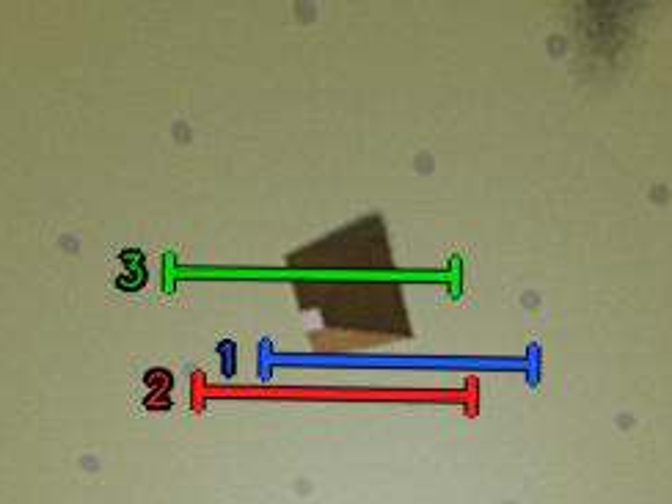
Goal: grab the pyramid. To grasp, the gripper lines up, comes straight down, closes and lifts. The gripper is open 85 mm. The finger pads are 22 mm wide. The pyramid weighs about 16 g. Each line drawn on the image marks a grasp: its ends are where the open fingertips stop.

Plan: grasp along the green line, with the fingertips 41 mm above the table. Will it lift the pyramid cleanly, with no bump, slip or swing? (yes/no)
yes
